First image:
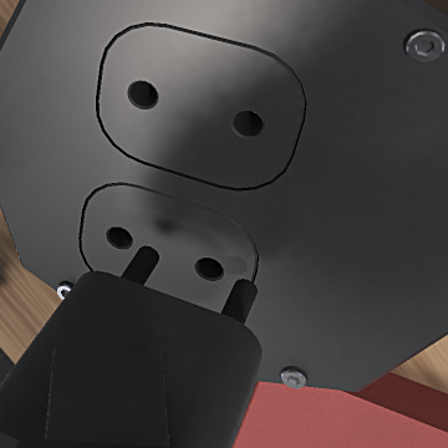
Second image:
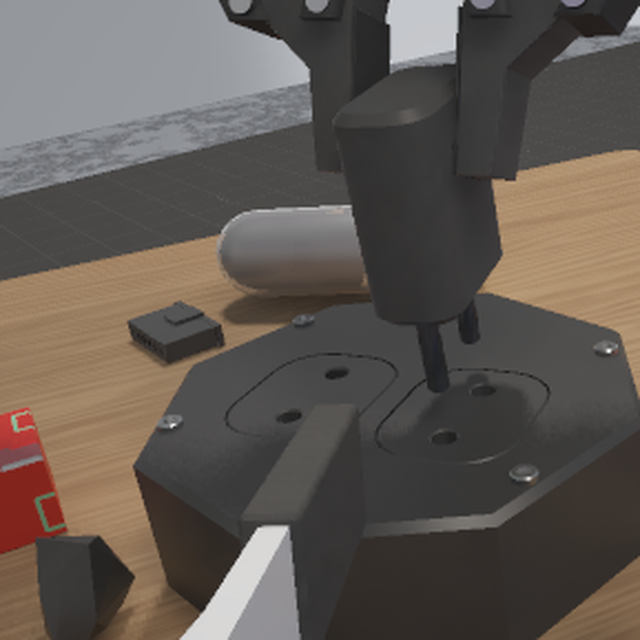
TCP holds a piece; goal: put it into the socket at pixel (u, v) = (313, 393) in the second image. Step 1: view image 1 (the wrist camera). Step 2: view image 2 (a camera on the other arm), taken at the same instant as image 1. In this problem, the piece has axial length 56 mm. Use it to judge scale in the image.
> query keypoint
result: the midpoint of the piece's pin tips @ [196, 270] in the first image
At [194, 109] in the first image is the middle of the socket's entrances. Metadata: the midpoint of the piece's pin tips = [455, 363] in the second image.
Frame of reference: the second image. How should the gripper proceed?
Tilt the piece's back end 3° right and 3° away from the camera, pivoting on its leading end. Roll it 4° clockwise, as seen from its back end. Shift the piece 29 mm left and 9 mm away from the camera. Then push it straight in.

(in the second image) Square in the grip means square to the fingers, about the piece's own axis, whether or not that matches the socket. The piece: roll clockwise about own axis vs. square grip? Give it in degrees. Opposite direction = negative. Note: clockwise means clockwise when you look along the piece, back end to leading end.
0
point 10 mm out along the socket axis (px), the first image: [178, 137]
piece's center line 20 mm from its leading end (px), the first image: [158, 339]
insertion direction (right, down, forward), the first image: [0.41, -0.49, 0.77]
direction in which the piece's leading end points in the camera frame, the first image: [0.47, -0.45, 0.76]
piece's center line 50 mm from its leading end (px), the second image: [411, 119]
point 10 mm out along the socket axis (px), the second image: [305, 350]
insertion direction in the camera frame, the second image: [0.08, 0.89, 0.45]
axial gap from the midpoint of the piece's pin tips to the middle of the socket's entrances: 6 mm
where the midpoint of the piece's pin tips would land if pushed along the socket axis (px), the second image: [459, 391]
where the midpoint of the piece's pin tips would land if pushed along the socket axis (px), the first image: [205, 249]
